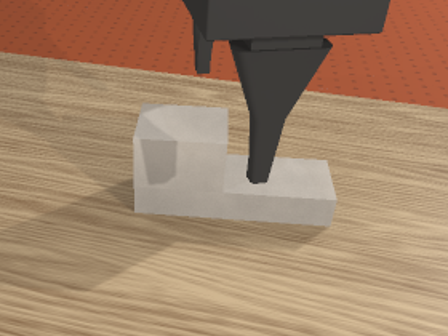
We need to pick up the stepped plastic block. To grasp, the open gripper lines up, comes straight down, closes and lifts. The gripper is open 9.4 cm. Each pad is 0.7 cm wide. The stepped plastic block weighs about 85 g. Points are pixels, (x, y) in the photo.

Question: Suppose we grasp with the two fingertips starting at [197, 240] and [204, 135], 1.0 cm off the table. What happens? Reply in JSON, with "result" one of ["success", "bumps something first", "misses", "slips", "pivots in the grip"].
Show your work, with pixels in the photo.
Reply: Way in: clear.
The fingers overlap it by 3.3 cm from their tips.
Width at the pads: 3.4 cm
Once gripped, the pads press on it head-on.
Weight: about 85 g
Center of mass: [211, 169], 0.4 cm horizontally from the middle of where it's gripped
The pads can hold that.
Answer: {"result": "success"}
